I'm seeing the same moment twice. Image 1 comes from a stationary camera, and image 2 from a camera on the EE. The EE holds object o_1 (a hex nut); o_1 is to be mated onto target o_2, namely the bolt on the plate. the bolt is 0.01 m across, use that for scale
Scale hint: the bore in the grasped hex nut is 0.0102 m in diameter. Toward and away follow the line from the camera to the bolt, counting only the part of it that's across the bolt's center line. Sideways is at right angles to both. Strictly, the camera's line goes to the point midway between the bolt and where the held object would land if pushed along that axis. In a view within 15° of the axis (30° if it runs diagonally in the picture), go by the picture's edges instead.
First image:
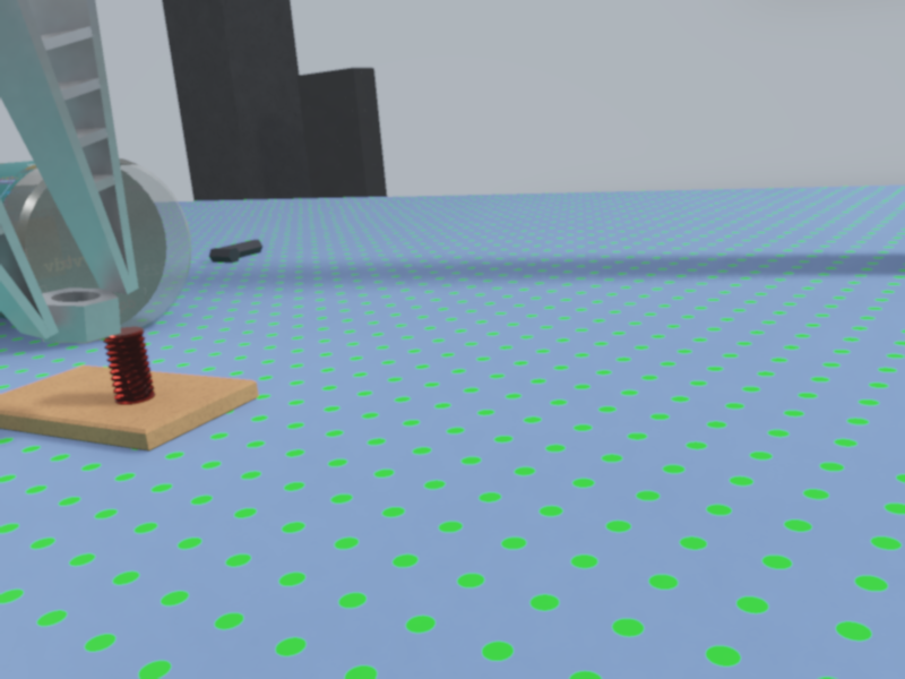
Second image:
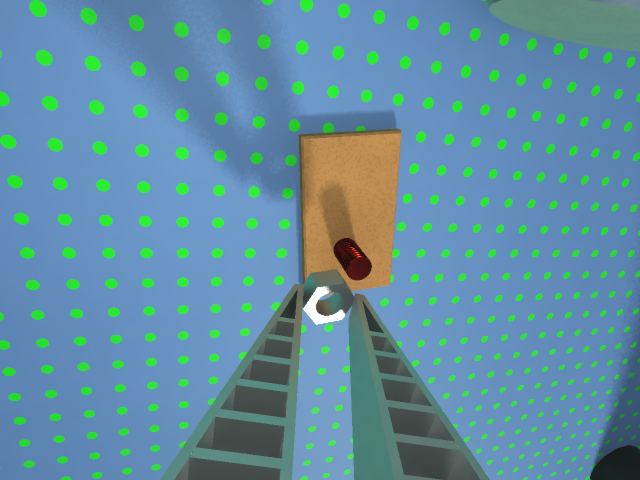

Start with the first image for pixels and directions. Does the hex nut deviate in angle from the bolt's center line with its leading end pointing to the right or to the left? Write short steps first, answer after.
Leading end at (79, 333)
10 mm back along its center line: (75, 290)
If it were straight, that would be at (70, 289)
The difference has a component of 4.9 px to the right
At about 4.88 px/mm, that's 4.9 / 4.88 = 1.0 mm
Its rear end leans asin(1.0 / 10) = 6° that way, so its leading end points to the left
=> Left

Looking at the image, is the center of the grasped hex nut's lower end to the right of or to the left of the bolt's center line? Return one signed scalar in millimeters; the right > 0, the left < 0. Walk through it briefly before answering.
Leading end at (79, 333), bolt at (122, 331)
Gap along the axis ≈ 3.6 mm
Pushed straight on, it lands at (82, 348)
Its miss has a component of 42.9 px to the left
Scale that way ≈ 4.57 px/mm
Offset = 42.9 / 4.57 = 9.4 mm
=> -9.4

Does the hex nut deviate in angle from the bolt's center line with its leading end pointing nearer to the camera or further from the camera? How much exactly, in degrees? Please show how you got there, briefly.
Leading end at (79, 333)
10 mm back along its center line: (75, 290)
If it were straight, that would be at (70, 289)
The difference has a component of 0.5 px nearer to the camera
At about 0.65 px/mm, that's 0.5 / 0.65 = 0.8 mm
Its rear end leans asin(0.8 / 10) = 5° that way, so its leading end points further from the camera
=> Further, 5 deg

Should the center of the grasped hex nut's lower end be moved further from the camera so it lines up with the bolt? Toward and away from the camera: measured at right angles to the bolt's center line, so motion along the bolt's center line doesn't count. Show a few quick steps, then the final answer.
The first image: leading end at (79, 333), bolt at (122, 331)
The second image: leading end at (322, 288), bolt at (359, 269)
Let g be the gap along the axis, d the offset away from the first image's camera, and s the offset to the right in the first image
s ≈ -9.4 mm
In the first image it looks 1.2 mm out along the axis: 0.98 g + 0.2 d = 1.2
In the second image it looks -14.4 mm across the axis (right is positive): 0.94 d + 0.33 s = -14.4
Solving: g = 3.7 mm, d = -12.0 mm
=> Yes
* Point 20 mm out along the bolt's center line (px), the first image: (107, 250)
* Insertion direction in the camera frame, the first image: [0.08, 0.96, 0.25]
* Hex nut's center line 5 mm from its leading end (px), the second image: (327, 297)
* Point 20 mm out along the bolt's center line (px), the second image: (380, 298)
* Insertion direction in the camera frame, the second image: [-0.26, -0.42, 0.87]
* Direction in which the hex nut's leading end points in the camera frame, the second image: [-0.29, -0.53, 0.80]
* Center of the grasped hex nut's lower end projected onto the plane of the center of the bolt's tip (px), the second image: (320, 283)

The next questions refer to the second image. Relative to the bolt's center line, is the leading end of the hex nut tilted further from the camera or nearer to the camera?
Nearer

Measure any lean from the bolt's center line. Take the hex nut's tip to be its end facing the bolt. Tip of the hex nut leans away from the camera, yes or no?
No
